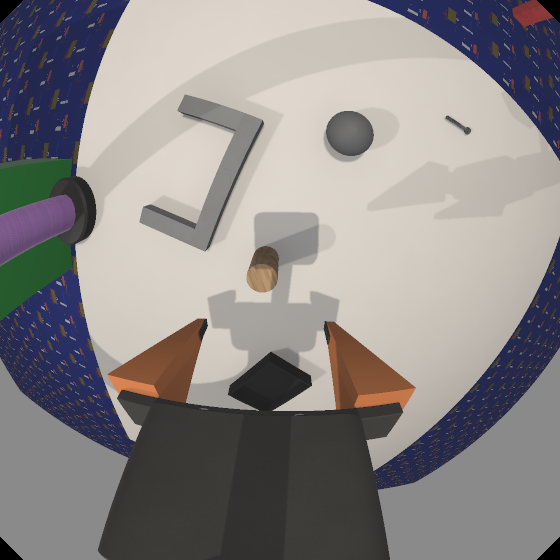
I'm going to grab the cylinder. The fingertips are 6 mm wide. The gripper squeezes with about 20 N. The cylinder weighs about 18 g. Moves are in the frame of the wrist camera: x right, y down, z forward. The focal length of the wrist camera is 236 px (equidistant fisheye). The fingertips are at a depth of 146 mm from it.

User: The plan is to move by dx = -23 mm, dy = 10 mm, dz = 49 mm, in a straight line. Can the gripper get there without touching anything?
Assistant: Yes.

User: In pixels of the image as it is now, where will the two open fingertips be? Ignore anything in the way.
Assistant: [199, 322] and [285, 325]

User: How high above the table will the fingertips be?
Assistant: 77 mm

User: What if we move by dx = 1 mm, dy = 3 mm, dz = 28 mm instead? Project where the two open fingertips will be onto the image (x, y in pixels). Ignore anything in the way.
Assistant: [219, 320] and [318, 322]

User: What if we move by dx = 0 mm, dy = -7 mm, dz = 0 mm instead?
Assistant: [207, 311] and [324, 314]
